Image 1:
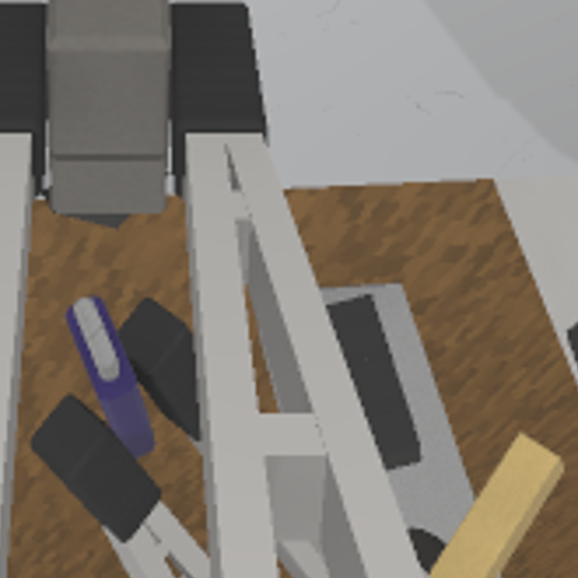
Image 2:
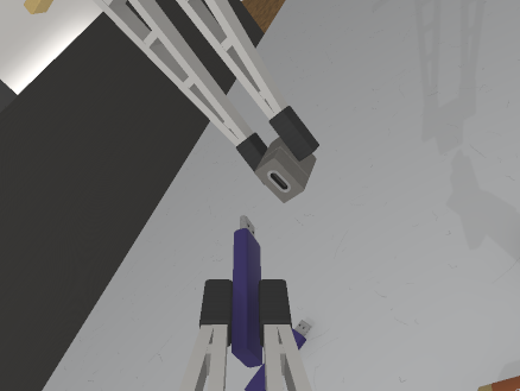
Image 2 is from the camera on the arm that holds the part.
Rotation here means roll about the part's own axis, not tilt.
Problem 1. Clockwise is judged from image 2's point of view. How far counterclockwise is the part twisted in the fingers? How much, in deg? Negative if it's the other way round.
25

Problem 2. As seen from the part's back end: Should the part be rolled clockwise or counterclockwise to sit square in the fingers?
clockwise

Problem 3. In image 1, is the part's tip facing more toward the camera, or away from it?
toward

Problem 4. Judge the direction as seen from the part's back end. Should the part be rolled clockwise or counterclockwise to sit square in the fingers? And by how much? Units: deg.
25 degrees clockwise
